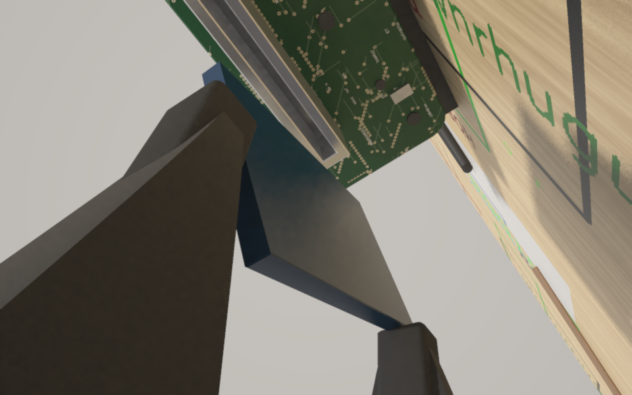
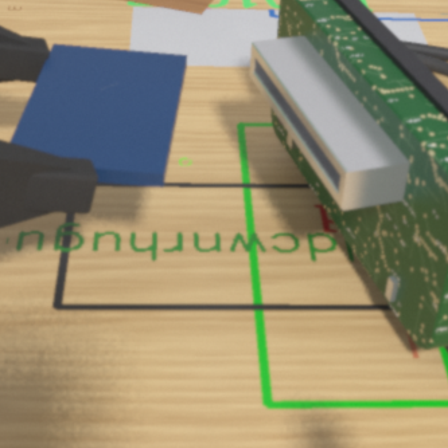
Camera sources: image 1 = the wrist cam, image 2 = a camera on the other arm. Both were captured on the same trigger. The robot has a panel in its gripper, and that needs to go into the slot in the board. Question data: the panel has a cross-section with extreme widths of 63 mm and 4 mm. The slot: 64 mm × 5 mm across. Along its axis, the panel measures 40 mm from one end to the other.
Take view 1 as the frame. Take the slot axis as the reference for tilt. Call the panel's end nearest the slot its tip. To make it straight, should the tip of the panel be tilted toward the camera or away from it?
The tip should be tilted 19° away from the camera.
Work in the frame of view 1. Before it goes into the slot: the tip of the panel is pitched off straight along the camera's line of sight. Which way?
Toward the lens
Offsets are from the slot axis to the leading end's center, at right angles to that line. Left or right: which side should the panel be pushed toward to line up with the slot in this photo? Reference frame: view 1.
left
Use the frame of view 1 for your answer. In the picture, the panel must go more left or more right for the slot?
More left
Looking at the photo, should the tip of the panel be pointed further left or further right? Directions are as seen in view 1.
It should be pointed further right.
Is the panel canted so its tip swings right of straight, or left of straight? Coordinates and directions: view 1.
Left
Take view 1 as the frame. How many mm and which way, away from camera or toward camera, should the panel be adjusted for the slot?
9 mm toward the camera.
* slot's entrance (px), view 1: (269, 76)
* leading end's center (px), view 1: (299, 153)
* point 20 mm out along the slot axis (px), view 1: (271, 104)
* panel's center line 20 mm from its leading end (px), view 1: (325, 221)
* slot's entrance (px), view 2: (292, 119)
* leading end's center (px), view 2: (176, 115)
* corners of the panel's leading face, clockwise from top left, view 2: (187, 55), (186, 67), (163, 187), (164, 174)
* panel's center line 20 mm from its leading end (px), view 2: (103, 109)
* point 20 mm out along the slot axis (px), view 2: (222, 128)
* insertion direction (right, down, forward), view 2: [0.95, -0.16, 0.28]
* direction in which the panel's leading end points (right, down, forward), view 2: [1.00, 0.08, 0.01]
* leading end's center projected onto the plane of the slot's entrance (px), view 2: (279, 101)
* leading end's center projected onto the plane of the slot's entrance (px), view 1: (291, 103)
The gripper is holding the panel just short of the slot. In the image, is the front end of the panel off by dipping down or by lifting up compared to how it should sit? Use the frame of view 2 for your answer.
down
